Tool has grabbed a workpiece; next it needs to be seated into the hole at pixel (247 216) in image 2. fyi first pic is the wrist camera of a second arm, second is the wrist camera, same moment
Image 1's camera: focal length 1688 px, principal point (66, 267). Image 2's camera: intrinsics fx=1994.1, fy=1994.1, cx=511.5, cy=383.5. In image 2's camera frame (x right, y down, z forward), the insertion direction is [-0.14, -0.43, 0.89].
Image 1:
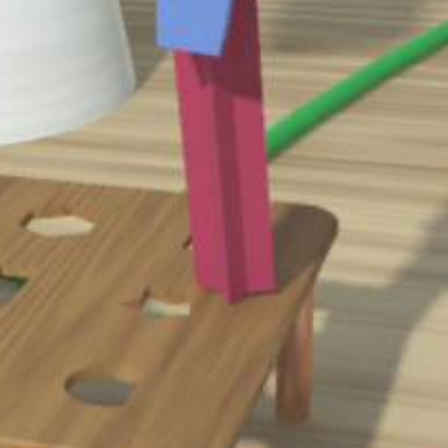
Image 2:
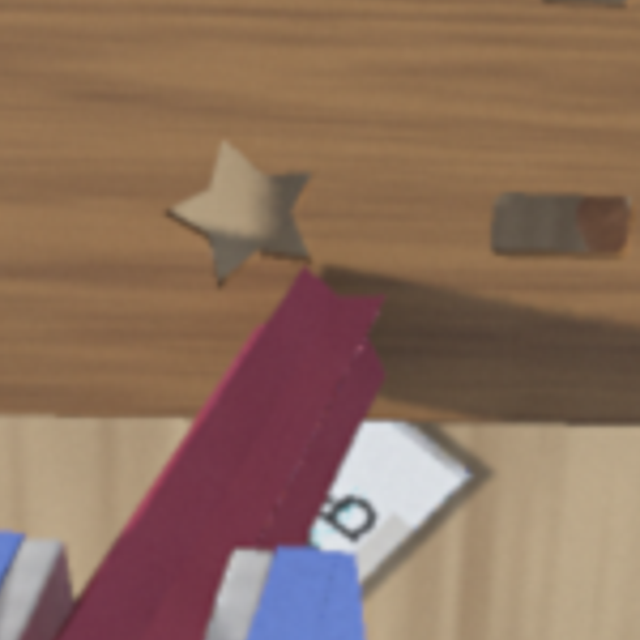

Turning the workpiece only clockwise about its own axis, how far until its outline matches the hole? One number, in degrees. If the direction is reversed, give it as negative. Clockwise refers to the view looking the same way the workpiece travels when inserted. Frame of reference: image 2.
4
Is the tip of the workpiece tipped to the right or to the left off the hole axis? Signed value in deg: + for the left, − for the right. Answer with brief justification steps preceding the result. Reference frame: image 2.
Tip at (328, 330)
30 mm back along its center line: (217, 525)
If it were straight, that would be at (358, 543)
The difference has a component of 138.9 px to the left
At about 17.77 px/mm, that's 138.9 / 17.77 = 7.8 mm
Its rear end leans asin(7.8 / 30) = 15° that way, so its tip points to the right
=> -15
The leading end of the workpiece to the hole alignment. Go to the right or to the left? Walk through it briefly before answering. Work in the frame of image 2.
Tip at (328, 330), hole at (247, 216)
Gap along the axis ≈ 1.4 mm
Pushed straight in, it lands at (327, 322)
Its miss has a component of 68.6 px to the right
Scale that way ≈ 14.4 px/mm
Offset = 68.6 / 14.4 = 4.8 mm
=> left
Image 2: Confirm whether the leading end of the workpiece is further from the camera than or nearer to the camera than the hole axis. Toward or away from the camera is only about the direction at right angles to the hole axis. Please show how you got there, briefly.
Image 2: tip at (328, 330), hole at (247, 216)
Image 1: tip at (237, 281), hole at (163, 303)
Let g be the gap along the axis, d the offset away from image 2's camera, and s the offset to the right in image 2
s ≈ 4.8 mm
In image 2 it looks 8.2 mm out along the axis: 0.35 g + 0.94 d - 0.05 s = 8.2
In image 1 it looks 2.8 mm out along the axis: 0.91 g - 0.06 d + 0.42 s = 2.8
Solving: g = 1.4 mm, d = 8.5 mm
=> further
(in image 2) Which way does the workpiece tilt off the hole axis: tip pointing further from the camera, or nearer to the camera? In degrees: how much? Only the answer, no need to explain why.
further, 3°
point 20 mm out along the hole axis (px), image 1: (163, 148)
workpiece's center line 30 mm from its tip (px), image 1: (221, 73)
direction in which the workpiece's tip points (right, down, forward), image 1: [0.12, 0.78, 0.61]
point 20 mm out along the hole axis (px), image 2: (254, 333)
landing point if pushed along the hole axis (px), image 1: (237, 291)
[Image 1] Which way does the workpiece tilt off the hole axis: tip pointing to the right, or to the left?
right
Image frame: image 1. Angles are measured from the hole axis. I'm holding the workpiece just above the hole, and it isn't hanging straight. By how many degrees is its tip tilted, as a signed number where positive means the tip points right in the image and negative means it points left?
5°
